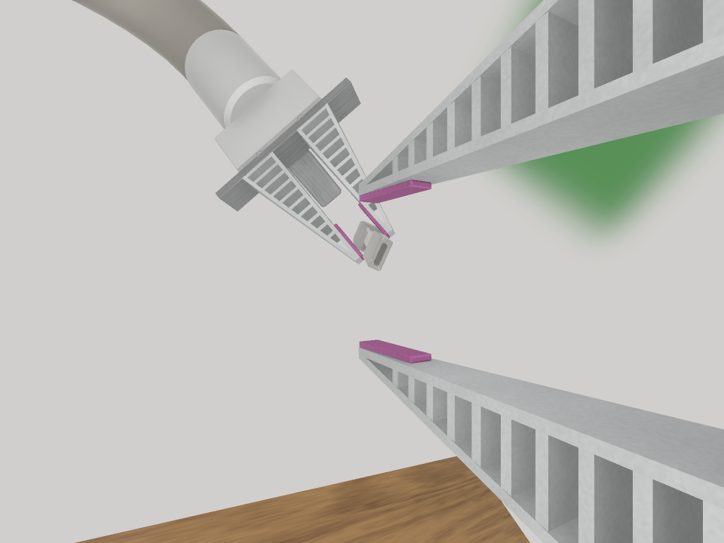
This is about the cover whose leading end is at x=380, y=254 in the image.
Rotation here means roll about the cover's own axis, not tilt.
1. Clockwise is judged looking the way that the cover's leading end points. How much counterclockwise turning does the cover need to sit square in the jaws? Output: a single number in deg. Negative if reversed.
27

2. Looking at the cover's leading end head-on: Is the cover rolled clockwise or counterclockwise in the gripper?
counterclockwise
